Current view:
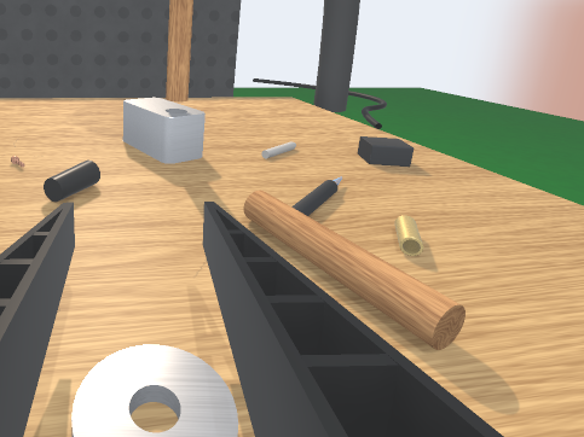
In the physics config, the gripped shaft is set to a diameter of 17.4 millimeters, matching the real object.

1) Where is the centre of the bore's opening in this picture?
[176, 111]

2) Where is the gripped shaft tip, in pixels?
[176, 99]

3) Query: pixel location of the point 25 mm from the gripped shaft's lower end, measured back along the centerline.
[178, 67]

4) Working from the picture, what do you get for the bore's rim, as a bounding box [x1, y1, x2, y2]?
[165, 108, 187, 113]

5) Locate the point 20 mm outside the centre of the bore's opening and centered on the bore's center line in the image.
[177, 85]

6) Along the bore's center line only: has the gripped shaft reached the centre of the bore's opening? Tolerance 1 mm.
No

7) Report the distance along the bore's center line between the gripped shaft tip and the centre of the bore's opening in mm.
9.1 mm

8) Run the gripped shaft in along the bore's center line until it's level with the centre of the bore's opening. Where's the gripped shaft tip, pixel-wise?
[176, 111]
